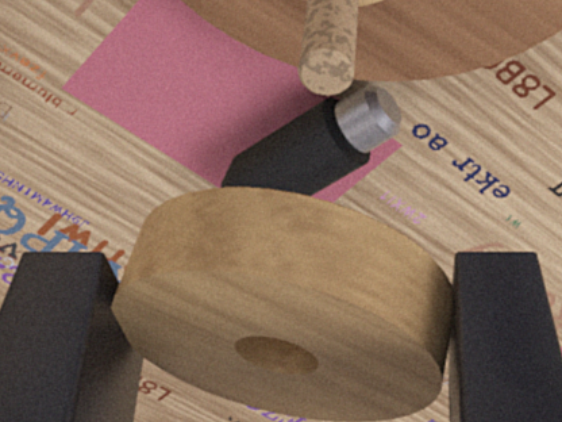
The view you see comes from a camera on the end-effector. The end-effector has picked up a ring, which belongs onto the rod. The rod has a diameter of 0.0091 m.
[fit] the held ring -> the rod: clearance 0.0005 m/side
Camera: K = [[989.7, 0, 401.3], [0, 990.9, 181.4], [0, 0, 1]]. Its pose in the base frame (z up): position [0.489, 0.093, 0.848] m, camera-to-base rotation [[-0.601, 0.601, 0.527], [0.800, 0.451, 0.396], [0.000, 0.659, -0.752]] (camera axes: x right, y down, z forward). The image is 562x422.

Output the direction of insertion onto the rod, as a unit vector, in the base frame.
[0.00, 0.00, -1.00]

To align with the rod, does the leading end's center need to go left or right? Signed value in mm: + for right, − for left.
1.0

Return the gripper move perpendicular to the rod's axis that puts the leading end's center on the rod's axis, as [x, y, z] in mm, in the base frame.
[2.1, 2.3, 0.0]

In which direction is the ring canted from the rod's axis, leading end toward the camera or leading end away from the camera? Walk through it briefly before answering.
Leading end at [297, 277]
10 mm back along its center line: [277, 350]
If it were straight, that would be at [291, 340]
The difference has a component of 15.0 px away from the camera
At about 5.44 px/mm, that's 15.0 / 5.44 = 2.8 mm
Its back end leans asin(2.8 / 10) = 16° that way, so its leading end points toward the camera
=> toward

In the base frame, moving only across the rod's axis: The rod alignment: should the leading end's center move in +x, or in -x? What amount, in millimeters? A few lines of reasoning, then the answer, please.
Move right ≈ 1.0 mm, along [-0.49, 0.87, 0.00]
Move away from the camera ≈ 2.9 mm, along [0.87, 0.49, 0.00]
x: 1.0 × -0.49 + 2.9 × 0.87 = 2.0 mm
=> +x, 2.0 mm

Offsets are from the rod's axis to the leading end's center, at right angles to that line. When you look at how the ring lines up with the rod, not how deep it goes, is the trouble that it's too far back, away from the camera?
No

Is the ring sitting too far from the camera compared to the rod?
No

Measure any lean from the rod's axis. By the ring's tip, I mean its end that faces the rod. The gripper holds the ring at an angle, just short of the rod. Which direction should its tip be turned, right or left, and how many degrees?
Left, 8 degrees

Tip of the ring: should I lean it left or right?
Left.

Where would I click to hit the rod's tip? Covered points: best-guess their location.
[325, 74]

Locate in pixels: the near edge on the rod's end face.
[327, 54]

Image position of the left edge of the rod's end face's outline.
[301, 71]

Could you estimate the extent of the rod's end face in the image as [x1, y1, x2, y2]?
[301, 54, 349, 94]

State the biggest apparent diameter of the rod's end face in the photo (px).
48 px

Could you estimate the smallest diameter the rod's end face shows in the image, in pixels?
39 px

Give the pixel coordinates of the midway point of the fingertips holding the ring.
[289, 299]

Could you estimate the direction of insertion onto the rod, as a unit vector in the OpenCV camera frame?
[0.00, -0.66, 0.75]

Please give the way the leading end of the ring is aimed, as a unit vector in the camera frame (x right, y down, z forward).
[0.18, -0.82, 0.55]

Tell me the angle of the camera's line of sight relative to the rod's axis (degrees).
35 degrees

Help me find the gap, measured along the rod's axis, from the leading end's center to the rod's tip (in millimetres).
47.9 mm

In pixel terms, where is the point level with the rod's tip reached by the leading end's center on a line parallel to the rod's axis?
[321, 59]
